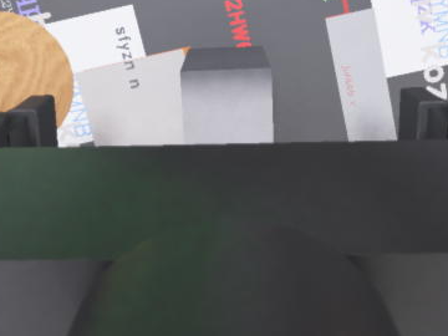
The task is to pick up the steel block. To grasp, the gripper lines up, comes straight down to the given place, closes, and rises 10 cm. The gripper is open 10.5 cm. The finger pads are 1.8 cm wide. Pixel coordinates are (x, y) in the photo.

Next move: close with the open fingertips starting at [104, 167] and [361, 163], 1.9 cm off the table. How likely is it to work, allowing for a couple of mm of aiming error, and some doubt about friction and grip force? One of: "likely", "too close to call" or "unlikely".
too close to call
